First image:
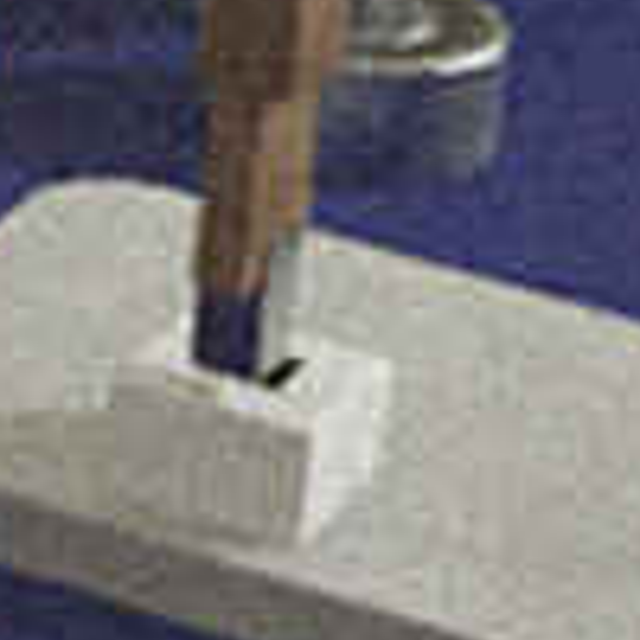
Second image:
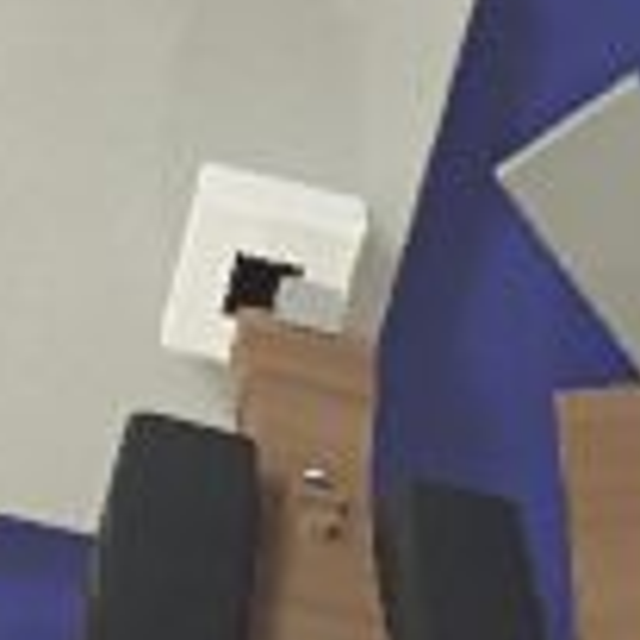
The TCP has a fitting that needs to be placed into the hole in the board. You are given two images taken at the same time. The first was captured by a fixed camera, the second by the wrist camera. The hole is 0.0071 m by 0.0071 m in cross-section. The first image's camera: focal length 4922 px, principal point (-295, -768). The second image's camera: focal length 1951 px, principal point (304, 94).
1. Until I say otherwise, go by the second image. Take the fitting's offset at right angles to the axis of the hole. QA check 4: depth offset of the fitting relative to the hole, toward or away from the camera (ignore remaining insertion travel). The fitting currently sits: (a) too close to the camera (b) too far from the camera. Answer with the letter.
b
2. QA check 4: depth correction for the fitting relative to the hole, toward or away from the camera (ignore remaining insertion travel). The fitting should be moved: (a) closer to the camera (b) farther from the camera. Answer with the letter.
a
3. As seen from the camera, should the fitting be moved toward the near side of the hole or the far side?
near
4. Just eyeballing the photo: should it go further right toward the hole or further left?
It should go further left.
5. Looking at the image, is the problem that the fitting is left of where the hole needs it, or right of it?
It's right of it.
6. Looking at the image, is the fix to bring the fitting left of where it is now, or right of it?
The fix is to bring it left.
